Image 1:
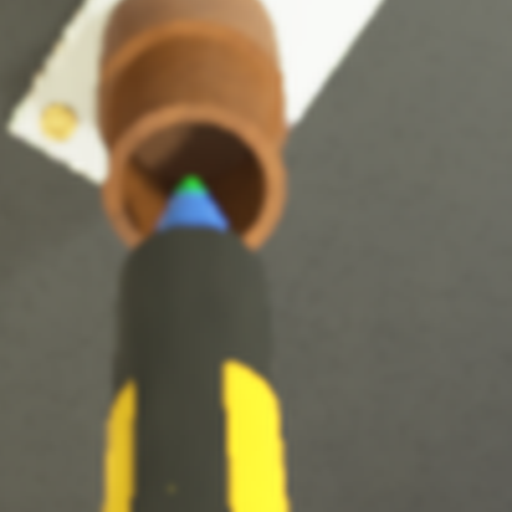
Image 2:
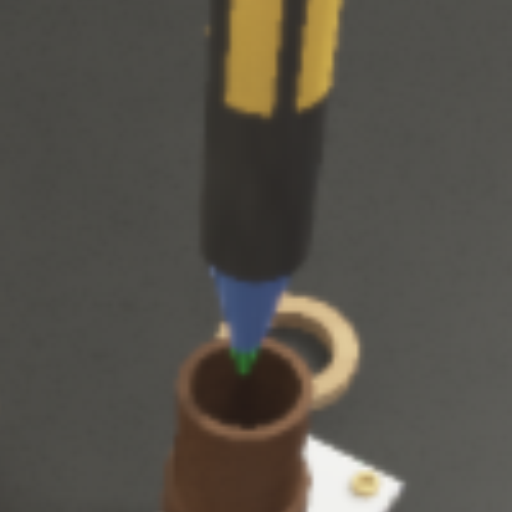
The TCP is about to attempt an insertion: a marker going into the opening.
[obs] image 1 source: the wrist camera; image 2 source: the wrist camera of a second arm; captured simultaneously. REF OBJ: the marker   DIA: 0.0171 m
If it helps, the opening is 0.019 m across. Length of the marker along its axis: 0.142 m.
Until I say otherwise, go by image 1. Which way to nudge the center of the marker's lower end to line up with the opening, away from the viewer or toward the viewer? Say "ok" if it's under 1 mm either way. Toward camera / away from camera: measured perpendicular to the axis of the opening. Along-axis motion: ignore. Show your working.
Image 1: leading end at [190, 185], opening at [193, 189]
Image 2: leading end at [243, 370], opening at [245, 385]
Let g be the gap along the axis, d the offset away from image 1's camera, and s the offset to the right in image 1
s ≈ -0.4 mm
In image 1 it looks -0.5 mm out along the axis: 0.41 g + 0.91 d = -0.5
In image 2 it looks 2.6 mm out along the axis: 0.66 g - 0.75 d + 0.07 s = 2.6
Solving: g = 2.2 mm, d = -1.5 mm
Answer: away
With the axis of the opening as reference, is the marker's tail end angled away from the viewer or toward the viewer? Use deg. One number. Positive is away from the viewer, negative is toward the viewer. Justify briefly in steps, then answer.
If it were straight, the marker would be seen about 24° from end-on
It's seen about 24° from end-on
Its tail end leans 24 - 24 = 0°
Answer: 0
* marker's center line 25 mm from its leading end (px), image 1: [192, 274]
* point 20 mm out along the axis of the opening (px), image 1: [195, 258]
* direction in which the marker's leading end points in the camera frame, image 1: [-0.01, -0.50, 0.86]
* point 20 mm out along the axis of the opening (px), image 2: [252, 302]
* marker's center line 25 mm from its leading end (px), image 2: [252, 262]
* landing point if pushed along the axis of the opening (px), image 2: [242, 378]
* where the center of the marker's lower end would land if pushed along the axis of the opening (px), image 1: [190, 178]
